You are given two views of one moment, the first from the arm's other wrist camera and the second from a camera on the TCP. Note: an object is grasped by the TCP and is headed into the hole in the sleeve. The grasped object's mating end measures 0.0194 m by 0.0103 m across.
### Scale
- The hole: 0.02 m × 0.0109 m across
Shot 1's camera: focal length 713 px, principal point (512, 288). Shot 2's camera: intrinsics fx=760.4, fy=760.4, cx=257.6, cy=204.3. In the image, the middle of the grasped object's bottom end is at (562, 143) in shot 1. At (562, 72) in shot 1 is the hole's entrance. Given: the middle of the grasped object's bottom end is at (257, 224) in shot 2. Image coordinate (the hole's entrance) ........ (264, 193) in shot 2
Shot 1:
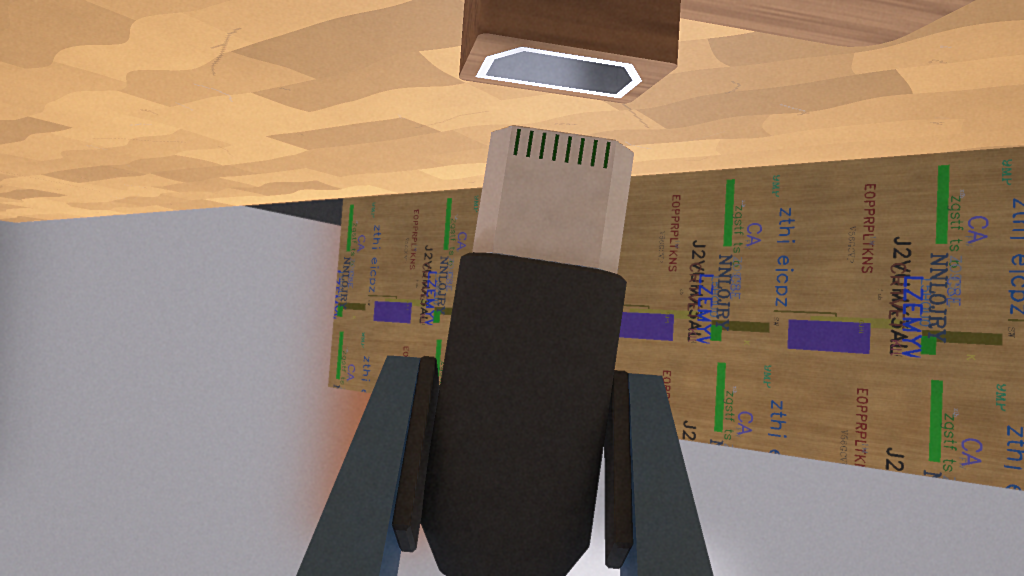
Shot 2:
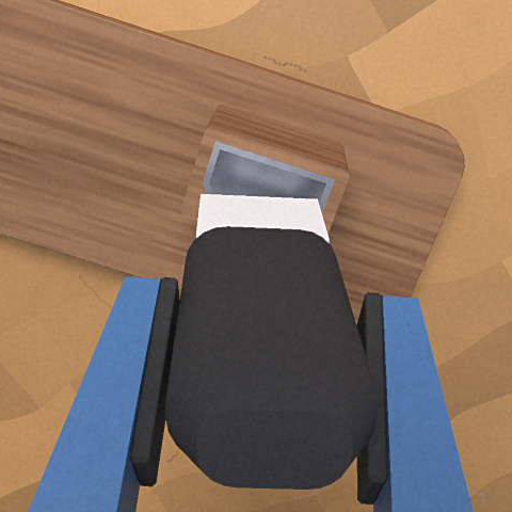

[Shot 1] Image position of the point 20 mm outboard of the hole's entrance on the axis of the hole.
(553, 214)

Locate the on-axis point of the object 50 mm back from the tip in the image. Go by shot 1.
(506, 514)

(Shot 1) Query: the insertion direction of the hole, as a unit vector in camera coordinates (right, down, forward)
[0.07, -1.00, 0.06]

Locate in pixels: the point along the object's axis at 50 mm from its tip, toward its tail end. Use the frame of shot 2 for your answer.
(271, 402)

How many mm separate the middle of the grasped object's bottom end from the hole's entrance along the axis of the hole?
10.5 mm

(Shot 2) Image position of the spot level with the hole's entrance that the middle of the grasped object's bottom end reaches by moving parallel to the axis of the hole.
(260, 203)

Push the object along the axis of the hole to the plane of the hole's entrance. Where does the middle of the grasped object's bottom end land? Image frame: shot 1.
(567, 67)

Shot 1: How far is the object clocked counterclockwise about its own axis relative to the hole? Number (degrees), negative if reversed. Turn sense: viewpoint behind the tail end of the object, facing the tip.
14.3

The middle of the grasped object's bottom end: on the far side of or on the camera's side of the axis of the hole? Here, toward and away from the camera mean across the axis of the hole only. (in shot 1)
camera's side

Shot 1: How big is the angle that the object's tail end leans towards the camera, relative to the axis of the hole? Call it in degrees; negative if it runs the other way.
1.5

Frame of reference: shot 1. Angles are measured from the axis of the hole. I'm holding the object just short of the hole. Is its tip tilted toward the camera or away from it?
Away from the camera.
